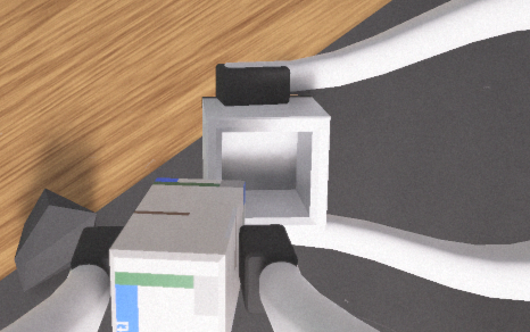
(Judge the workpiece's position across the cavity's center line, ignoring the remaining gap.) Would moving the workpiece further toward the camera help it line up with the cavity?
Yes
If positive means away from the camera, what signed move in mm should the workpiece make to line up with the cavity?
-1.3 mm
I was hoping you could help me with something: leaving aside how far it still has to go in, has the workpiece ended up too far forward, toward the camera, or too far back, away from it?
back
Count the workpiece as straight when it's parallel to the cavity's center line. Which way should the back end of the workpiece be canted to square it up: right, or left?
It should be canted right.
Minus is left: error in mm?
-15.9 mm
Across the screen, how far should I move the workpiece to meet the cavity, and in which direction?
15.9 mm to the right
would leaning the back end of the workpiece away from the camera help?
yes
